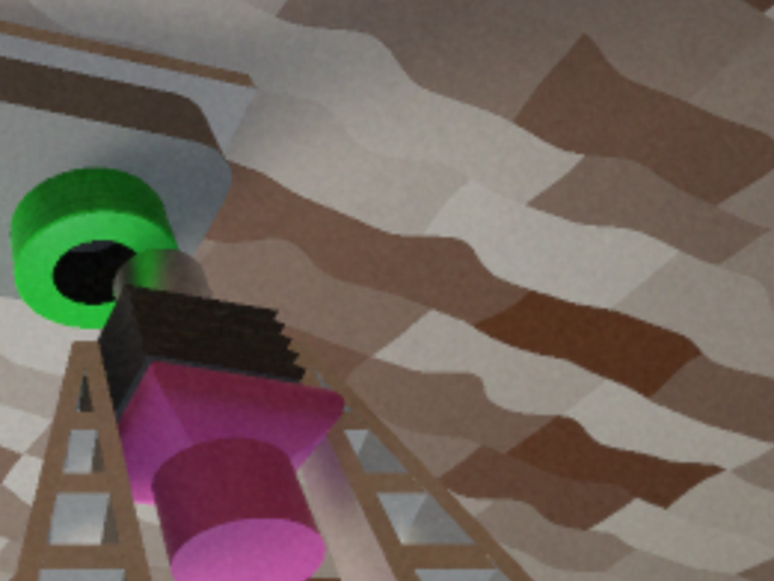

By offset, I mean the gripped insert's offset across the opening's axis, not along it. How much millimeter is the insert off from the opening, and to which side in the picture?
9.4 mm to the right
